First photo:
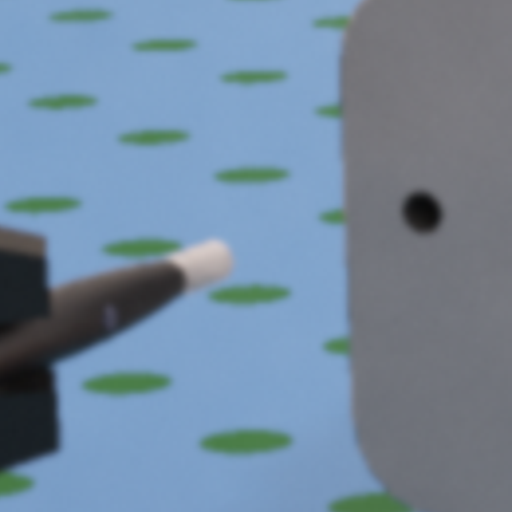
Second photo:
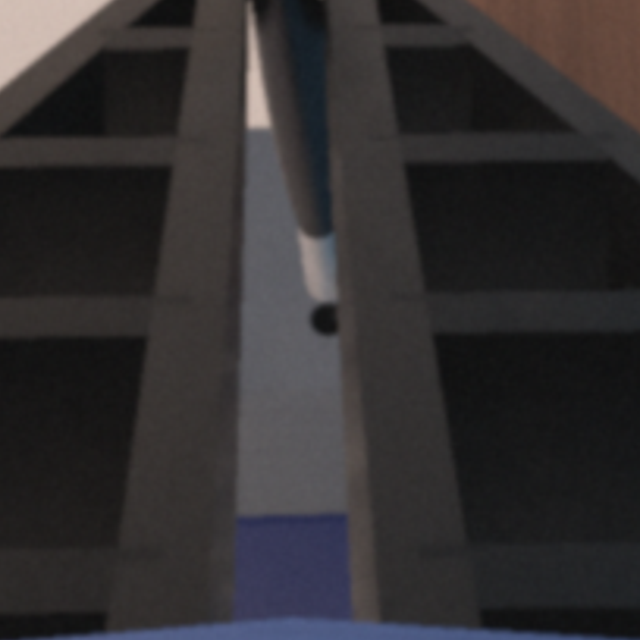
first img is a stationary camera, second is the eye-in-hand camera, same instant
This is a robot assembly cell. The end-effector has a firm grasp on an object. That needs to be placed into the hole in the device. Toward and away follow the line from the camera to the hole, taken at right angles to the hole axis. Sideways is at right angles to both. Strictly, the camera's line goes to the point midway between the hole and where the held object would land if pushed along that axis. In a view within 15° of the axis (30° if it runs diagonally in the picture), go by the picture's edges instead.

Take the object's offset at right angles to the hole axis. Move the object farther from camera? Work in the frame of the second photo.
Yes
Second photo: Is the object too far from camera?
No
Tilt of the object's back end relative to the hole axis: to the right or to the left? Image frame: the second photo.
left
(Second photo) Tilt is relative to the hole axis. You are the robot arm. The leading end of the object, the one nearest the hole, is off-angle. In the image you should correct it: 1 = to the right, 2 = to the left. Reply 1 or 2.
2
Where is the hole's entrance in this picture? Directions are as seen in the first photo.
(422, 212)
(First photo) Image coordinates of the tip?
(215, 261)
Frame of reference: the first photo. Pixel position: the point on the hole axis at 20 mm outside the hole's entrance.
(332, 261)
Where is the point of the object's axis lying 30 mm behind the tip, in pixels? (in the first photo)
(59, 323)
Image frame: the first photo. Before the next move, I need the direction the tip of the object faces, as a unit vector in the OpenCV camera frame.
[0.39, -0.28, 0.87]
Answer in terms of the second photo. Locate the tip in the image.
(326, 284)
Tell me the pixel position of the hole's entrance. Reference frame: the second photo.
(328, 319)
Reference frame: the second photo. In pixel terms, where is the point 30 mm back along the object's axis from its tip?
(296, 72)
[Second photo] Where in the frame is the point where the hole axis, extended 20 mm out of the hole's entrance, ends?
(322, 199)
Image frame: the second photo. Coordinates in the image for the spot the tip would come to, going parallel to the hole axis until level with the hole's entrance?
(333, 413)
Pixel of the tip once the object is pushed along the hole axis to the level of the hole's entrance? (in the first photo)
(317, 208)
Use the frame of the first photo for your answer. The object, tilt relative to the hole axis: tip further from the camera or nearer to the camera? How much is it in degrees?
further, 1 degree
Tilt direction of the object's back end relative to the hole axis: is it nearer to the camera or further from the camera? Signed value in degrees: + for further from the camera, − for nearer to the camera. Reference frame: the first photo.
-1
